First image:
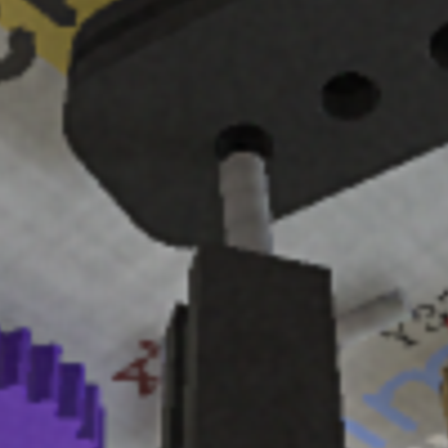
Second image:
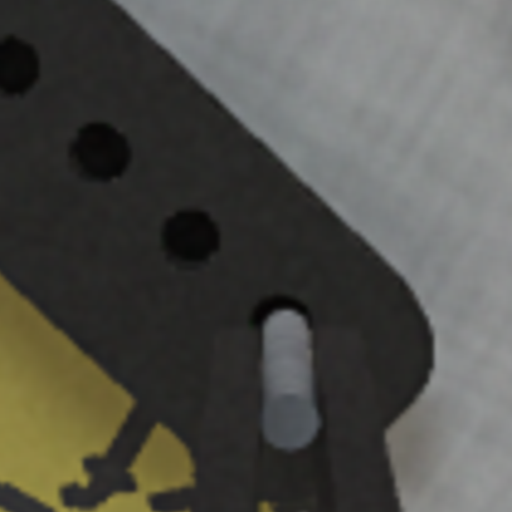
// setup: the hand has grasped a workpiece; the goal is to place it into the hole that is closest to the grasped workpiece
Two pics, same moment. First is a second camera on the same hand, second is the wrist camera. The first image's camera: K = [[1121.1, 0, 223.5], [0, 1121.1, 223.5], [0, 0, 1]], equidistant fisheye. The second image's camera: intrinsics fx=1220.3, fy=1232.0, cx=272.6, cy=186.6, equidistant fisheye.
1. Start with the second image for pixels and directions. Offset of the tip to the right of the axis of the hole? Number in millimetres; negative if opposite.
+0.7
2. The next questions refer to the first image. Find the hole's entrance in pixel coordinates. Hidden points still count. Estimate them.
[243, 147]
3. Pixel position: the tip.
[242, 169]
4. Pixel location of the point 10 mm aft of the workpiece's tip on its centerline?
[248, 225]
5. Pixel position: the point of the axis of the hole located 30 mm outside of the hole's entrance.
[260, 331]
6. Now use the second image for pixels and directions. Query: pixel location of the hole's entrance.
[279, 325]
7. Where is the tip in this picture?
[285, 332]
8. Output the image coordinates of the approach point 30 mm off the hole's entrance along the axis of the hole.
[281, 403]
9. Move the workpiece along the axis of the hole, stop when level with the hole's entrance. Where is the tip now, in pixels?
[285, 325]
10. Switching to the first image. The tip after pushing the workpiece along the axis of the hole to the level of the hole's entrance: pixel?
[241, 151]
